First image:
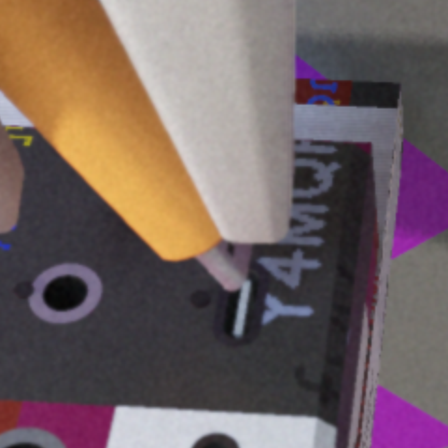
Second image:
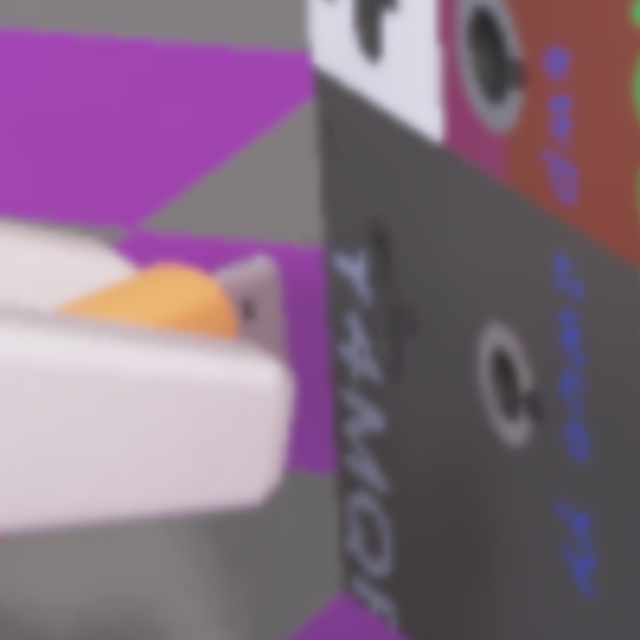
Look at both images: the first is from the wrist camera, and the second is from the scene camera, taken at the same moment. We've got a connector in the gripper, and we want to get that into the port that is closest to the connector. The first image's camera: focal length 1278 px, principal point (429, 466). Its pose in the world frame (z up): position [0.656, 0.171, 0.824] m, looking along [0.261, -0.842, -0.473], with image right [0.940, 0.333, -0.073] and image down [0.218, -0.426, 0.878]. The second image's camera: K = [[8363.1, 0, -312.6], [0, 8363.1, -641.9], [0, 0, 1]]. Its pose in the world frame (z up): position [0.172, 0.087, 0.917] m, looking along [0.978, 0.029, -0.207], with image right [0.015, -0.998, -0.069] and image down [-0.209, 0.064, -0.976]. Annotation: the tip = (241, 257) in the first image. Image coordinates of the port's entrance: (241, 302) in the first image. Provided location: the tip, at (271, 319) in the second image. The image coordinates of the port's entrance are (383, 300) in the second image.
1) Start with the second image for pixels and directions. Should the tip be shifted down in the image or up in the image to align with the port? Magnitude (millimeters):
0.1 mm down
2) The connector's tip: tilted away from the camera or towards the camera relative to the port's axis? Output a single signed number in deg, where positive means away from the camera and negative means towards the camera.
23
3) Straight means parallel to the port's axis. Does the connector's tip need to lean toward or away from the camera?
It needs to lean toward the camera.
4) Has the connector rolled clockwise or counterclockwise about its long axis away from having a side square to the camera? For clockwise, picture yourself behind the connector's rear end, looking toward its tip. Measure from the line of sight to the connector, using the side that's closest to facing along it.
clockwise
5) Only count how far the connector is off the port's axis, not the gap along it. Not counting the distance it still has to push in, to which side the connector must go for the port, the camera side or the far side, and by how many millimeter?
To the camera side, 1.0 mm.
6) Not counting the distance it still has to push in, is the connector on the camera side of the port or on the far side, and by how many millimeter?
On the far side, 1.0 mm.
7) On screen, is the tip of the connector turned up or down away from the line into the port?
up
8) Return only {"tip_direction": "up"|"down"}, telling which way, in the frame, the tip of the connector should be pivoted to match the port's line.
{"tip_direction": "down"}
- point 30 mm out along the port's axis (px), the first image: (189, 85)
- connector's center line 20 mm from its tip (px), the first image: (114, 116)
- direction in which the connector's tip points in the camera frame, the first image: [0.42, 0.47, 0.77]
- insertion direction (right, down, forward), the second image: [0.94, -0.13, 0.31]
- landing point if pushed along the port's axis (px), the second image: (377, 299)
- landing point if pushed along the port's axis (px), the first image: (251, 301)
